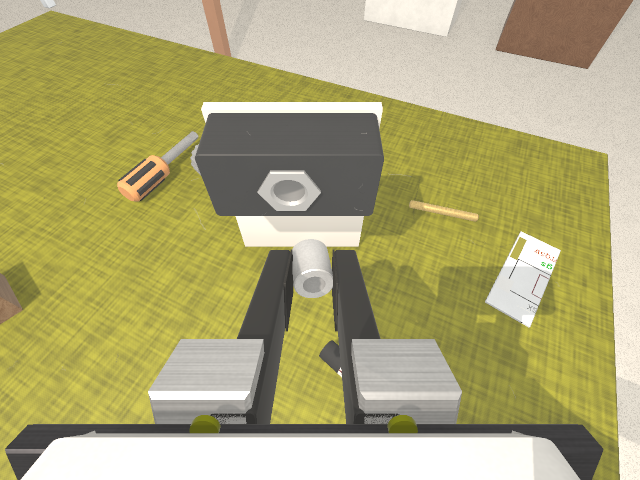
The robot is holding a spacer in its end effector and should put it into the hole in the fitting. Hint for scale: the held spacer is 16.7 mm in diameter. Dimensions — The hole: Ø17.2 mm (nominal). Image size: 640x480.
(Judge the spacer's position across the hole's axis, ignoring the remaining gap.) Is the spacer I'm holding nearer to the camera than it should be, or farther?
It's nearer than it should be.
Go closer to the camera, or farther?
Farther.
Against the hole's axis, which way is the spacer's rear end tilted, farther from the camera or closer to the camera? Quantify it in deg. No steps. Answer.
17.6° closer
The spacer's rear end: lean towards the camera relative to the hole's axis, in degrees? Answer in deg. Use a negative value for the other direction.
17.6
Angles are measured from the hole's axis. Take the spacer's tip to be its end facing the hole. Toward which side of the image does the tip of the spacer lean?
Left
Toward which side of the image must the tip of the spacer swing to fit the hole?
Right
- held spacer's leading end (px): (309, 253)
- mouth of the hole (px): (289, 193)
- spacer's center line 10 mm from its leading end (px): (311, 268)
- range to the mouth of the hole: 18.3 cm
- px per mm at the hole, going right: 1.8
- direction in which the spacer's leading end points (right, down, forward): [-0.12, -0.61, 0.79]
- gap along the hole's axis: 43 mm
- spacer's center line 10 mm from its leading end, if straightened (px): (309, 272)
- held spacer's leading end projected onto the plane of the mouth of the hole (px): (310, 185)
